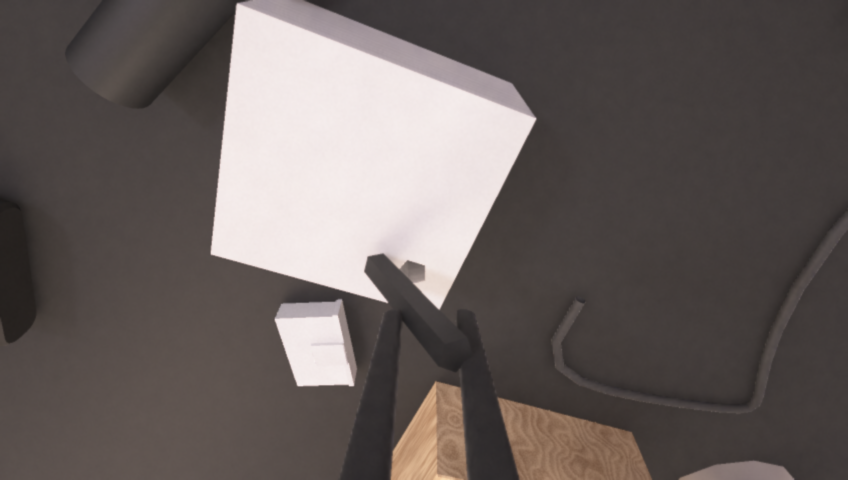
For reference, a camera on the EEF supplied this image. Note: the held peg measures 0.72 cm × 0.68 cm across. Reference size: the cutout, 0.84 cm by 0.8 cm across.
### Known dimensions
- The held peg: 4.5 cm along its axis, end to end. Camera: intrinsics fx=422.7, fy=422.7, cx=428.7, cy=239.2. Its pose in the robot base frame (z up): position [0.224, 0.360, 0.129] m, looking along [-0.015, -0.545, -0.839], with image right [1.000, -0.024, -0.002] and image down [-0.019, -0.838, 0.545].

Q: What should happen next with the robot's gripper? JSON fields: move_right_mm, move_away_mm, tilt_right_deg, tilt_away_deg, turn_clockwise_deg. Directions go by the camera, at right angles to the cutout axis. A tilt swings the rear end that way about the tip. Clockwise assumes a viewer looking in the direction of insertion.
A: {"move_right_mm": 10.0, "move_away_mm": 2.6, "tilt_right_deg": -23, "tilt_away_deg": 17, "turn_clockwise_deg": 18}

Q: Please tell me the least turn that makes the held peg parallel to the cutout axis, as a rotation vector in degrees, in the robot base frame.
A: [12, -26, 0]

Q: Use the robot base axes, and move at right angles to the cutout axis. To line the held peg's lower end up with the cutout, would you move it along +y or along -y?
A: -y

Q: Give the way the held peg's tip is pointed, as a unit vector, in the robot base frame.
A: [-0.43, -0.19, -0.88]

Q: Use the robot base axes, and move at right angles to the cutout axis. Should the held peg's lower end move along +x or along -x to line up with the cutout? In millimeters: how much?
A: 9.4 mm +x

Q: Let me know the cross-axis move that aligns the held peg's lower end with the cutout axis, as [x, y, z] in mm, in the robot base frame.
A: [9.4, -4.1, 0.0]

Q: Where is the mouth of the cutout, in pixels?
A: (412, 272)

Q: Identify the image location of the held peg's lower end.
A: (376, 265)

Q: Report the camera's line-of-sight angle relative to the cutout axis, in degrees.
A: 37.6

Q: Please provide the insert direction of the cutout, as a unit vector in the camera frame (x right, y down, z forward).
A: [0.00, -0.54, 0.84]

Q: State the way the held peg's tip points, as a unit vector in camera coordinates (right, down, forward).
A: [-0.43, -0.31, 0.85]

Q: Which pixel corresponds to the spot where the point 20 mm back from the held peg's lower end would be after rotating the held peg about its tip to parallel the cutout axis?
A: (366, 317)

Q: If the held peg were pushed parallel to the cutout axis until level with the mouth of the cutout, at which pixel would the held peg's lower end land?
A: (376, 261)
